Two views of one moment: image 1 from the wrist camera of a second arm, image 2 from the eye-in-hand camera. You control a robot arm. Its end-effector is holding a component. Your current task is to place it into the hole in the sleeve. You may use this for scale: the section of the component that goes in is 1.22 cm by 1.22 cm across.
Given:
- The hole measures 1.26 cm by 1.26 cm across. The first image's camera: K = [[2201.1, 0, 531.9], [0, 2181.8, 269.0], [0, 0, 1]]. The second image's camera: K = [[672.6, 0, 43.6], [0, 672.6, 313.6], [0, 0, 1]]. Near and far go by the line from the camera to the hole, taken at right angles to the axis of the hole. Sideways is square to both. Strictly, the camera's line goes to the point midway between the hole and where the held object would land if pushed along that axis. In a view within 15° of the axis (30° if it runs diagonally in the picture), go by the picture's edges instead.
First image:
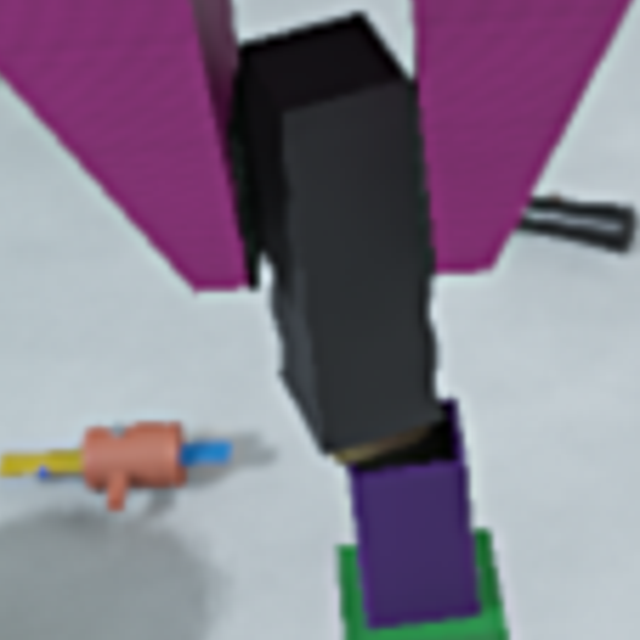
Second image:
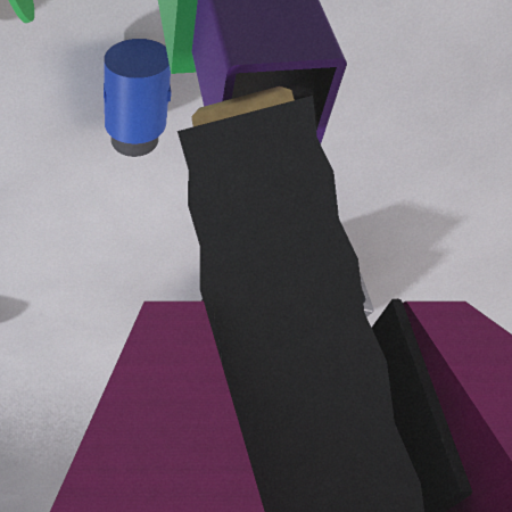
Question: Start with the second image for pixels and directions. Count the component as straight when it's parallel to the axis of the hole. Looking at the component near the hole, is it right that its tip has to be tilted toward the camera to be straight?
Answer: No
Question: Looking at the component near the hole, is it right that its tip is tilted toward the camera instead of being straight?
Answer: Yes
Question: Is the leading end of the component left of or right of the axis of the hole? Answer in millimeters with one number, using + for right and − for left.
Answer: -4
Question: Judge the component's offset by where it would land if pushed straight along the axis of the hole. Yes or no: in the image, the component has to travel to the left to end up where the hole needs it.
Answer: No
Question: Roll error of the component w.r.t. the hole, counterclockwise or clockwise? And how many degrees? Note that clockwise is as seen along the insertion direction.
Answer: Counterclockwise, 16°
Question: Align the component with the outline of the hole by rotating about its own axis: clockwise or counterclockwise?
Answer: Clockwise
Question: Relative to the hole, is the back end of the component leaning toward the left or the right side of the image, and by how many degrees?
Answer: Toward the left side, 3 degrees
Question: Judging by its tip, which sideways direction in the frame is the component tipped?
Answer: Right
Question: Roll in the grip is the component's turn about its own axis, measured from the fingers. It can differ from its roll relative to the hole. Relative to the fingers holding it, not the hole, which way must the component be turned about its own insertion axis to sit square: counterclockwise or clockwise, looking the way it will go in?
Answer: Clockwise
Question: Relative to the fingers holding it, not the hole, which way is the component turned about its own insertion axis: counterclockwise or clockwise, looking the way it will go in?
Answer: Counterclockwise
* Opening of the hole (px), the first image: (403, 437)
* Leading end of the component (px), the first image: (364, 429)
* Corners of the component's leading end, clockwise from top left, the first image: (312, 416), (387, 392), (416, 442), (340, 467)
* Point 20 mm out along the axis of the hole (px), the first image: (389, 305)
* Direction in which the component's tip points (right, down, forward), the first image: [0.03, 0.76, 0.65]
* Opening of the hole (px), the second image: (276, 111)
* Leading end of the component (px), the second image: (242, 123)
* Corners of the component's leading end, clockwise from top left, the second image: (199, 107), (279, 86), (284, 138), (210, 156)
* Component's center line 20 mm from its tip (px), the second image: (268, 248)
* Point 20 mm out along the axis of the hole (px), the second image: (310, 218)
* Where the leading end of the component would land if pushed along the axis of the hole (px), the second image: (240, 113)
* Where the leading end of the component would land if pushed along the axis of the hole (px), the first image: (365, 442)
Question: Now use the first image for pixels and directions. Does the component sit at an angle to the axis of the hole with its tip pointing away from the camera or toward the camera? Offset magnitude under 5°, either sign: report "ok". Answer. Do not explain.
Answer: Away
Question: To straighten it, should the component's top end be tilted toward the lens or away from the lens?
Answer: Away from the lens, 8 degrees.
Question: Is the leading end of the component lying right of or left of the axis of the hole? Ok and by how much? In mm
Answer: Left, 5 mm
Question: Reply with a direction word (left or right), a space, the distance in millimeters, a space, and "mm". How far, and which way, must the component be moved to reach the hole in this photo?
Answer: right 5 mm
